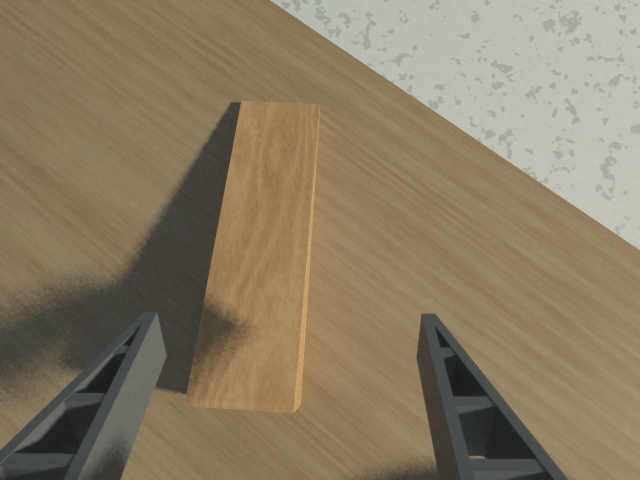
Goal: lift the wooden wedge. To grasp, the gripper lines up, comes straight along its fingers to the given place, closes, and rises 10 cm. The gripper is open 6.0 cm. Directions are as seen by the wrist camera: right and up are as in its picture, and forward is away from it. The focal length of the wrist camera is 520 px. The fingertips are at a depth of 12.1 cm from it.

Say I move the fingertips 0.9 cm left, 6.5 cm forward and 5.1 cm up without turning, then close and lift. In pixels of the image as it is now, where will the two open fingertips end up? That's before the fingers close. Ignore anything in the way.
(192, 160) and (359, 160)

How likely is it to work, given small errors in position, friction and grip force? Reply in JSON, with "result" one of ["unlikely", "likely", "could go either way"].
{"result": "likely"}

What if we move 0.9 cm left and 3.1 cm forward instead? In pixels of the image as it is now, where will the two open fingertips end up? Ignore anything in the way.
(162, 315) and (366, 316)

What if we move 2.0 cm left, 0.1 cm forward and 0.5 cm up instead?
(76, 311) and (330, 312)

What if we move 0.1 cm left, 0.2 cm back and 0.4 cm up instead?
(153, 317) and (413, 318)
